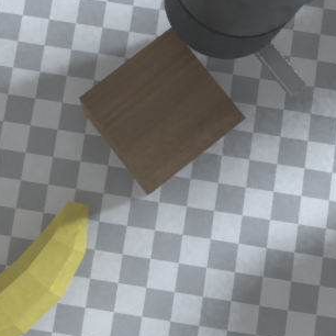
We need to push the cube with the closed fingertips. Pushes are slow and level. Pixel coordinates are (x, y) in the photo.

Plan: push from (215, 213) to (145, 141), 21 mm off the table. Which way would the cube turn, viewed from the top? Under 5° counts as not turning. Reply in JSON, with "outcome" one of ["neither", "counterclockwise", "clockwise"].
{"outcome": "clockwise"}
